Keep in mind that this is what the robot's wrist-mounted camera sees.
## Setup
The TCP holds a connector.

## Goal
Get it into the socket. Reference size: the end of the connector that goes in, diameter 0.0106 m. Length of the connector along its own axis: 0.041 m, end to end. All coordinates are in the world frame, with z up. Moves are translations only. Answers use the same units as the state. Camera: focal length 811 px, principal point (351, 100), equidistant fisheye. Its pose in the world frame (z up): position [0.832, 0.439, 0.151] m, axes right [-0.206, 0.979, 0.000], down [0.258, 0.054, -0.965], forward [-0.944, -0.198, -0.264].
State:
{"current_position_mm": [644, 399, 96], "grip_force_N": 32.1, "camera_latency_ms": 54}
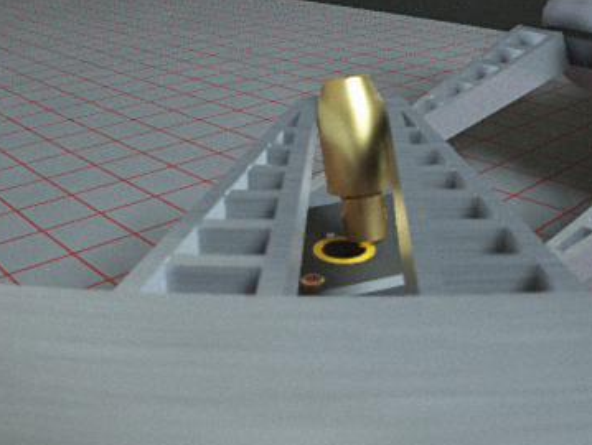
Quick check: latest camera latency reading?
54 ms
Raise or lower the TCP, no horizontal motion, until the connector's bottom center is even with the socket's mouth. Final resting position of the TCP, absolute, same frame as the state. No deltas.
[644, 399, 94]
